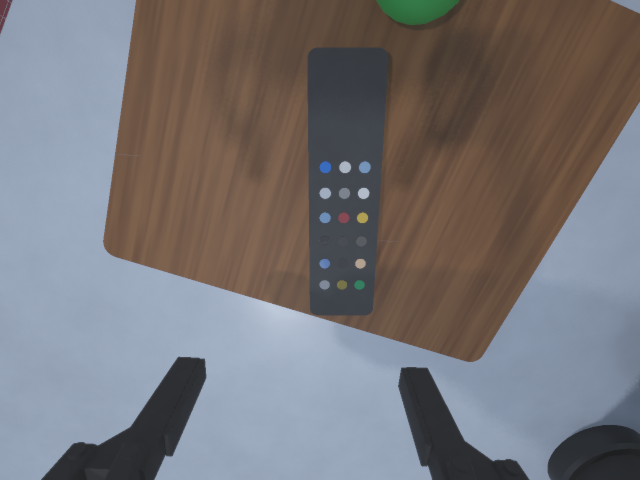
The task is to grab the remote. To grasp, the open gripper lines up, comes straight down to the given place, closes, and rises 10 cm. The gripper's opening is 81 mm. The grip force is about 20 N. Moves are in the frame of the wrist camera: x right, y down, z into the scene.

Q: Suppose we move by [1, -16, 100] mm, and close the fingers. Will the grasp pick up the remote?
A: No.
